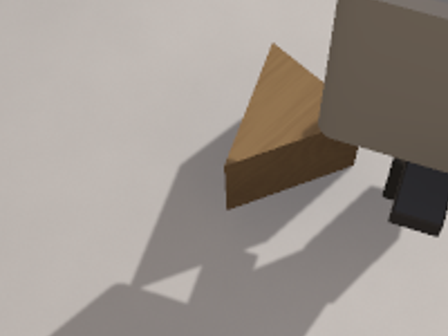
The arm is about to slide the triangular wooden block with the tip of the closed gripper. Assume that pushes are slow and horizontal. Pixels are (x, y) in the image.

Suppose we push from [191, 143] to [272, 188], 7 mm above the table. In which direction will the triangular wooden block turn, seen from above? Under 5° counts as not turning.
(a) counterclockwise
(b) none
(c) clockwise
a

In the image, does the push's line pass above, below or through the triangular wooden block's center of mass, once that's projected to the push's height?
Below it

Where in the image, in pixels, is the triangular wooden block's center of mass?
[285, 133]

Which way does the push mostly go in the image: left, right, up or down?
right
